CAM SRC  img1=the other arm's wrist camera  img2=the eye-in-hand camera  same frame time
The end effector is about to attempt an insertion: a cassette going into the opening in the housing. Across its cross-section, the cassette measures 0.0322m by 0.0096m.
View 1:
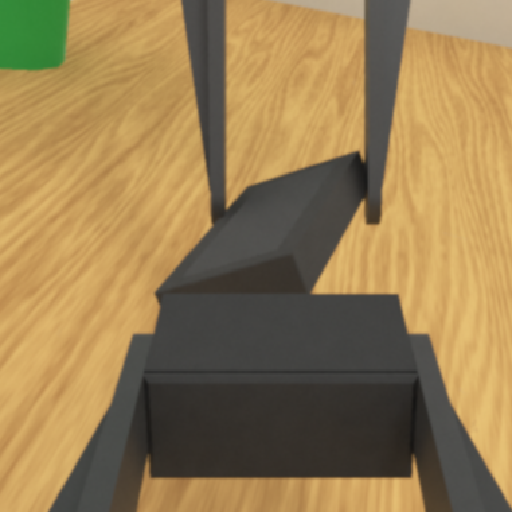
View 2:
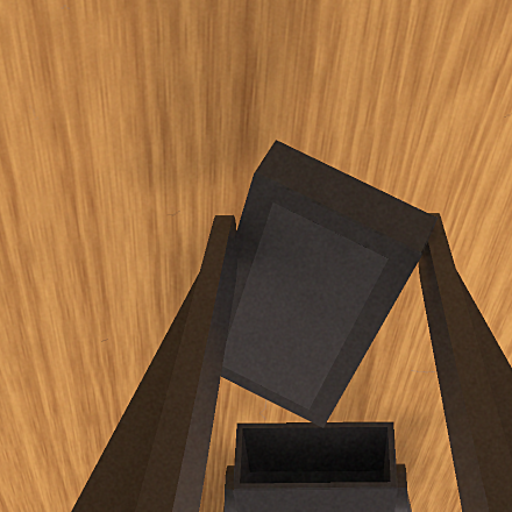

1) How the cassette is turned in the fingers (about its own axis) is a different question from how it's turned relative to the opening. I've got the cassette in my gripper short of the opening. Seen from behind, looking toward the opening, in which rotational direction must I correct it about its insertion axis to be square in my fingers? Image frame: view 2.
Counter-clockwise
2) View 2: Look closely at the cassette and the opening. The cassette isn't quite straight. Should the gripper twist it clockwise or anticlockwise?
anticlockwise
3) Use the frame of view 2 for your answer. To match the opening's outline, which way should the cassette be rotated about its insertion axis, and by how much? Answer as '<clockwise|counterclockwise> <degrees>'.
counterclockwise 22
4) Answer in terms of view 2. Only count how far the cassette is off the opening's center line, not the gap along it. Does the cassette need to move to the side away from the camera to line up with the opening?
No
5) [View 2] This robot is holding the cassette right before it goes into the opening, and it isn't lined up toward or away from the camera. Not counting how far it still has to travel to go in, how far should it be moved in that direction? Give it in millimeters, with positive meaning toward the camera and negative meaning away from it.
+6 mm
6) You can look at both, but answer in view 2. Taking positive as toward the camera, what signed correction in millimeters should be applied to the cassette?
+6 mm
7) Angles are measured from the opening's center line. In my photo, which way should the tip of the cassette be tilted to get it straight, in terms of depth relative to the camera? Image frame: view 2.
Toward the camera
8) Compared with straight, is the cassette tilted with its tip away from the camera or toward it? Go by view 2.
It's tilted with its tip away from the camera.
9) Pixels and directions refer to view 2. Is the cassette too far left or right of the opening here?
left
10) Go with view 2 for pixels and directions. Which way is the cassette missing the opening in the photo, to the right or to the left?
It's missing it to the left.
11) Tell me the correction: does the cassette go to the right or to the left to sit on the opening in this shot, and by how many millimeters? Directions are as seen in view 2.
To the right, 10 millimeters
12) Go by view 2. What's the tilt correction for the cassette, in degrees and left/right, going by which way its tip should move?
15° right
